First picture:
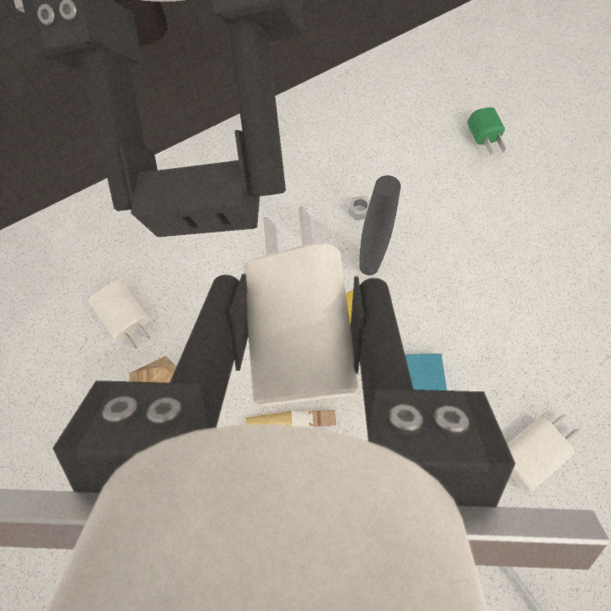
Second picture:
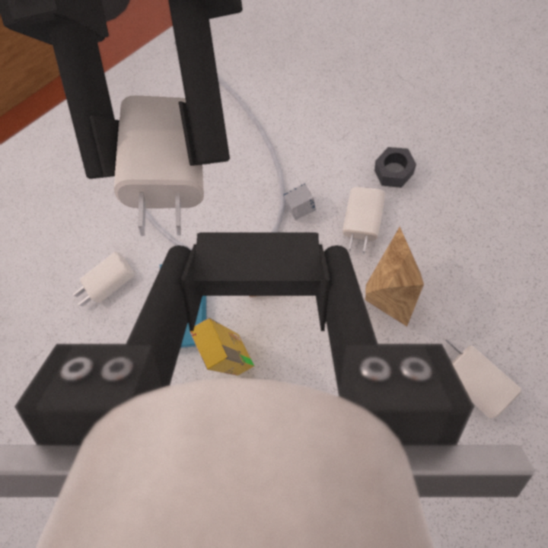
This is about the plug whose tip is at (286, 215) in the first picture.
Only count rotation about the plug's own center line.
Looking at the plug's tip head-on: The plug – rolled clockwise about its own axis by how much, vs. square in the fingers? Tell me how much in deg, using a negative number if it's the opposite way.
21

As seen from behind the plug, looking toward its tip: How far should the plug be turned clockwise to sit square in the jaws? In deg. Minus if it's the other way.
21
